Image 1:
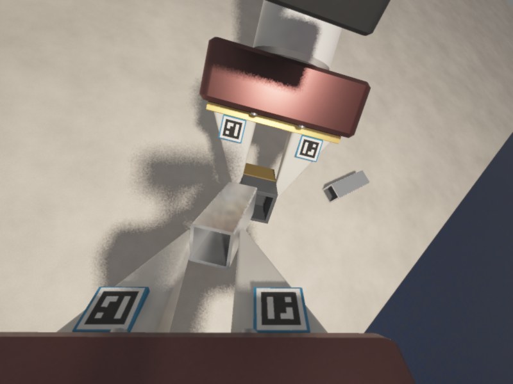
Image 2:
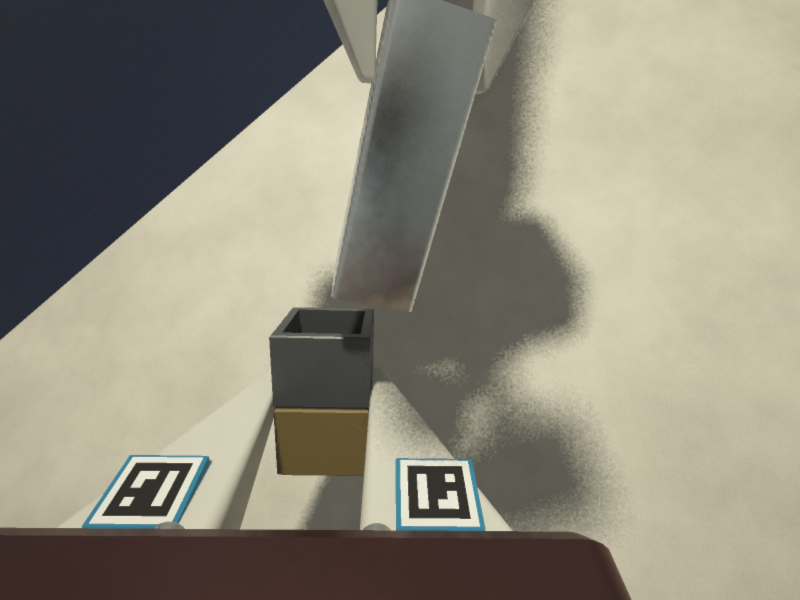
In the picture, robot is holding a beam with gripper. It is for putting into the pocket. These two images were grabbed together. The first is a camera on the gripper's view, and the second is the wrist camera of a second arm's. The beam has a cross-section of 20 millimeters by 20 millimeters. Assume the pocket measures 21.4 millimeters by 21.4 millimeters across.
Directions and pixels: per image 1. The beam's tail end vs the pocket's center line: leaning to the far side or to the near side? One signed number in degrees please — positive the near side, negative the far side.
+11
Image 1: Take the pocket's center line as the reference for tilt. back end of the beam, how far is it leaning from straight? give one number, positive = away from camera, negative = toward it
-11°
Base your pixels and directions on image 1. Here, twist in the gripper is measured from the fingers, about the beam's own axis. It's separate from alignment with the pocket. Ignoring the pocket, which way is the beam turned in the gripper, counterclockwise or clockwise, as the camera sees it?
It's turned clockwise in the gripper.
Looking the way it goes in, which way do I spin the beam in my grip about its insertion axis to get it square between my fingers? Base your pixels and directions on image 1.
Counterclockwise
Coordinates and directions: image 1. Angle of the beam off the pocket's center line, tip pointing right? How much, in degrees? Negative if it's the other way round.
+10
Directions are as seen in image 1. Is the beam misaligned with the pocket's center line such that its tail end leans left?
Yes
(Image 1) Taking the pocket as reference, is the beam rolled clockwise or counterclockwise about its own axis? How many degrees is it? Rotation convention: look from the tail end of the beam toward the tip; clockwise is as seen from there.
Counterclockwise, 6°
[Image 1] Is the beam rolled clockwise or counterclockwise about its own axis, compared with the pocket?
Counterclockwise
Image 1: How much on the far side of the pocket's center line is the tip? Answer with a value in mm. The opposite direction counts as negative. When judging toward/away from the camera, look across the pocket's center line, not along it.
-15
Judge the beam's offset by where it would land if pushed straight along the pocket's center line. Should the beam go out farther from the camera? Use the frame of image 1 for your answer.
Yes
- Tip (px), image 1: (240, 198)
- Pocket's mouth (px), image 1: (255, 206)
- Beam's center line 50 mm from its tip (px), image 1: (218, 234)
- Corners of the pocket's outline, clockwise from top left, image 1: (244, 191), (273, 197), (265, 220), (238, 215)
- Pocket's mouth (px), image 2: (327, 320)
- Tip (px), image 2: (370, 289)
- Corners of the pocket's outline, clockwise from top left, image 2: (298, 309), (365, 311), (360, 334), (282, 332)
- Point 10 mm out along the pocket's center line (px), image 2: (326, 288)
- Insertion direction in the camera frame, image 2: [-0.03, 0.96, 0.27]
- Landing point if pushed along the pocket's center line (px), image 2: (370, 336)
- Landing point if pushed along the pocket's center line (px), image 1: (241, 188)
